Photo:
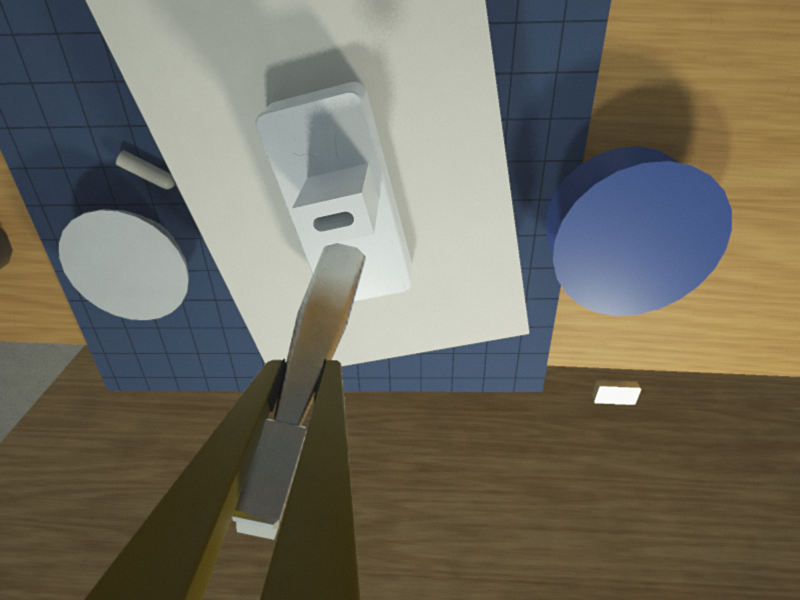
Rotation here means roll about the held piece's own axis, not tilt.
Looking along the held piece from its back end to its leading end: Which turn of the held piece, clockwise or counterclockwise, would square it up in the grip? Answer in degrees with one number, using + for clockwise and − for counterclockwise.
-12
